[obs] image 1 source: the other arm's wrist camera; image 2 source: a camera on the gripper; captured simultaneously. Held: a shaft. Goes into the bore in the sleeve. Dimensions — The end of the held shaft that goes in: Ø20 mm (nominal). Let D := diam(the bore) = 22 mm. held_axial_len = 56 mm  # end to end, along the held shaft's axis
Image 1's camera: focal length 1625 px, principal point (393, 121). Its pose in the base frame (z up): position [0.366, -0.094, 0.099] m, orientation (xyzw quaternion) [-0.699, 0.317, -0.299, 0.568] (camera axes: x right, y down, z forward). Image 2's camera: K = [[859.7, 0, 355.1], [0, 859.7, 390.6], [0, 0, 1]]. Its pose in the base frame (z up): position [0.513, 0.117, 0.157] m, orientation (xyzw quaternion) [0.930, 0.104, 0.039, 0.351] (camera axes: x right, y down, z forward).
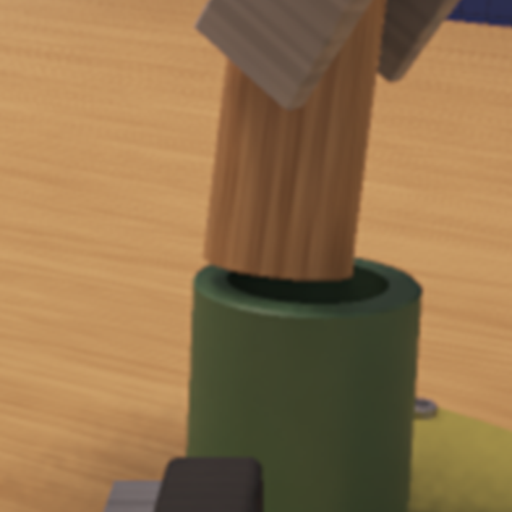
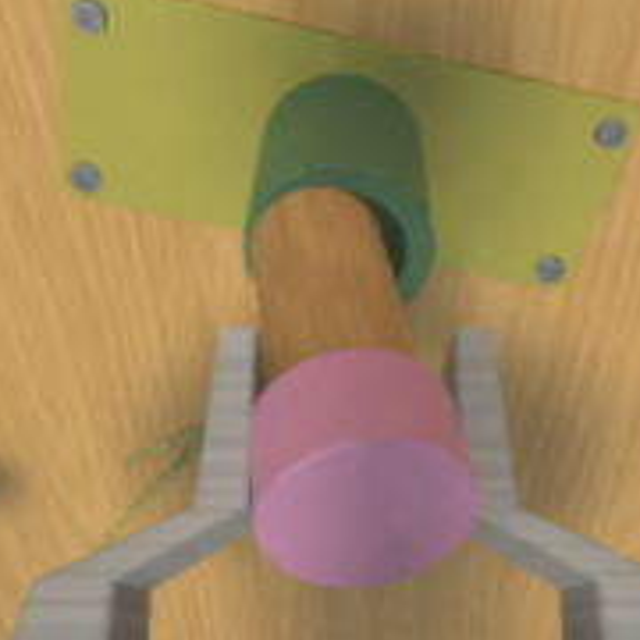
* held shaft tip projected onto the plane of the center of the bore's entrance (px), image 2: (317, 237)
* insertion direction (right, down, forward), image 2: [0.00, -0.66, 0.75]
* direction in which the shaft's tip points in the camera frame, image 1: [-0.12, 0.99, 0.06]
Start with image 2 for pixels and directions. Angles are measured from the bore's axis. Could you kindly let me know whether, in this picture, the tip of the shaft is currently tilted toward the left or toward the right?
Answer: The tip is tilted toward the left.
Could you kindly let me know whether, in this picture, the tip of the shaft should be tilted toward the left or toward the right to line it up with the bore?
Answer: The tip should be tilted toward the right.
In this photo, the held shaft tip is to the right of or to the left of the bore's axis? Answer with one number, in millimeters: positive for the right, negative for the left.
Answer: -3.6
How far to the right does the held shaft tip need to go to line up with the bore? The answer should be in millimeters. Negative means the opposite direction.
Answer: 3.6
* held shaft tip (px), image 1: (277, 265)
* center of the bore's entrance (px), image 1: (308, 280)
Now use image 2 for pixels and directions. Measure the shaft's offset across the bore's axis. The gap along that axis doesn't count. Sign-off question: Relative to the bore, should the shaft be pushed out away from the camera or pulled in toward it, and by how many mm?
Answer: Out away from the camera, 2.7 mm
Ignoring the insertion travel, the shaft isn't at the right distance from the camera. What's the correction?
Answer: Move it farther from the camera.
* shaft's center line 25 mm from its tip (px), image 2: (335, 344)
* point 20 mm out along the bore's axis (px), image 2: (336, 328)
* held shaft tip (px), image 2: (316, 245)
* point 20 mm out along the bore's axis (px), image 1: (315, 134)
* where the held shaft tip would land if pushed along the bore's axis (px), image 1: (276, 282)
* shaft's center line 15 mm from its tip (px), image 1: (291, 153)
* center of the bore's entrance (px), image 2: (339, 253)
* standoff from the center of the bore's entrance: 2.4 mm
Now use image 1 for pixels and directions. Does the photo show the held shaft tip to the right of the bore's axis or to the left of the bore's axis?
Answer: left
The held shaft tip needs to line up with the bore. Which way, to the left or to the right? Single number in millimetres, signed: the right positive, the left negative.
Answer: 4.2
